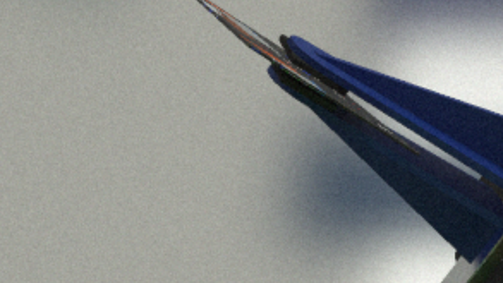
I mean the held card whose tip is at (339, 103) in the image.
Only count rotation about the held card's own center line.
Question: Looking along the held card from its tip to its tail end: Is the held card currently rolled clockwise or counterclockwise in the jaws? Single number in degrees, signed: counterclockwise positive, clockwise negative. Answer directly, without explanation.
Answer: -2

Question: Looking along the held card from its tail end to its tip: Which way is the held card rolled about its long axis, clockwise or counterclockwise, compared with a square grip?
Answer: counterclockwise

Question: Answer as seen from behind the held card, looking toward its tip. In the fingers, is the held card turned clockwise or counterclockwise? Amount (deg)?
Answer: 2° counterclockwise
